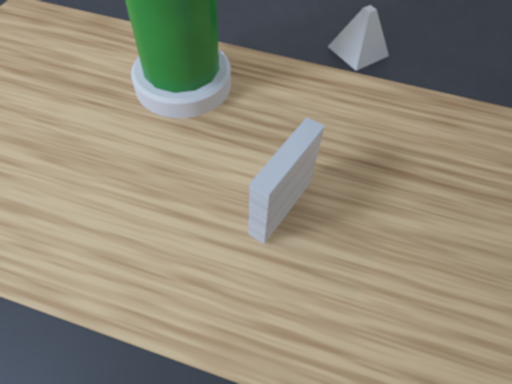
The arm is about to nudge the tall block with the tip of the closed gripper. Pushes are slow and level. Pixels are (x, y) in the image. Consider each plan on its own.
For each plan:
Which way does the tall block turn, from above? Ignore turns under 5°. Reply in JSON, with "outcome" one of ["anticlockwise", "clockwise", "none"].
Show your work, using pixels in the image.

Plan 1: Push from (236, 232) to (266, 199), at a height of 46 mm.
Center of mass: (284, 182)
Looking along the push, its line passes 3 mm right of the center of mass.
That leaves almost no lever to turn it.
Answer: {"outcome": "none"}

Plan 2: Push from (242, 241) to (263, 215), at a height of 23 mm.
Center of mass: (284, 182)
The line of the push goes through the center of mass.
That leaves almost no lever to turn it.
Answer: {"outcome": "none"}
